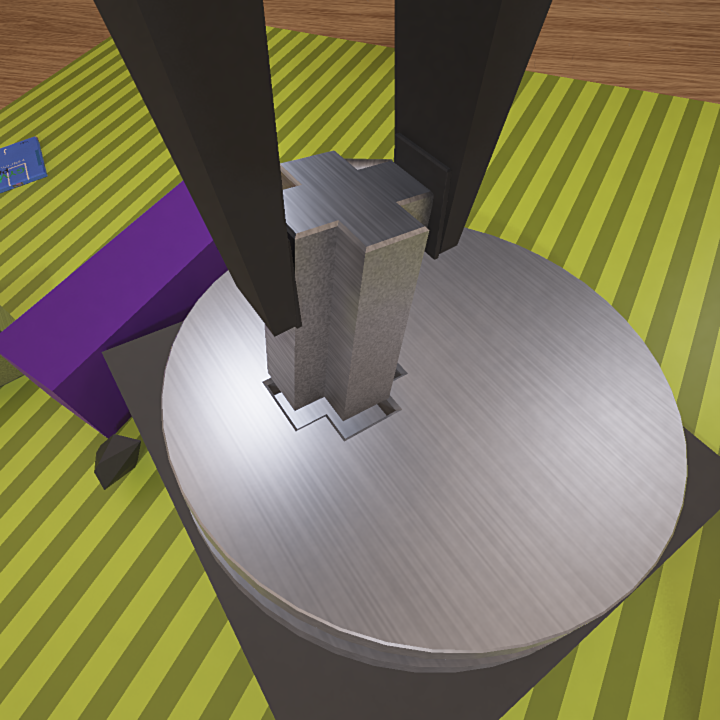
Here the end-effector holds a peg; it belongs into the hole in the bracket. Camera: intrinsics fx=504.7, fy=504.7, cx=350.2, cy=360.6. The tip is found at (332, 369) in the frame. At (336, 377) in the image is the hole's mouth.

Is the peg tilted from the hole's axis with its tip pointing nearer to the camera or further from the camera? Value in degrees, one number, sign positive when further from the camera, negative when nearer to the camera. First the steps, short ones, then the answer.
If it were straight, the peg would be seen about 39° from end-on
It's seen about 40° from end-on
Its back end leans 40 - 39 = 1° further from the camera, so its tip points nearer to the camera
Final answer: -1

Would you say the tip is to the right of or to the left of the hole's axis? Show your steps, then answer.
Tip at (332, 369), hole at (336, 377)
Gap along the axis ≈ 2.0 mm
Pushed straight in, it lands at (332, 374)
Its miss has a component of 3.9 px to the left
Scale that way ≈ 4.13 px/mm
Offset = 3.9 / 4.13 = 0.9 mm
Final answer: left

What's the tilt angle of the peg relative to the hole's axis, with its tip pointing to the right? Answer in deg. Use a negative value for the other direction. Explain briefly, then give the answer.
Tip at (332, 369)
30 mm back along its center line: (341, 271)
If it were straight, that would be at (338, 272)
The difference has a component of 3.1 px to the right
At about 5.15 px/mm, that's 3.1 / 5.15 = 0.6 mm
Its back end leans asin(0.6 / 30) = 1° that way, so its tip points to the left
Final answer: -1
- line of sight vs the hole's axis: 38°
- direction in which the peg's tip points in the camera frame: [-0.09, 0.65, 0.76]
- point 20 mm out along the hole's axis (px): (340, 319)
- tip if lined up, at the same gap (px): (336, 372)
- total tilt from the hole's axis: 1°
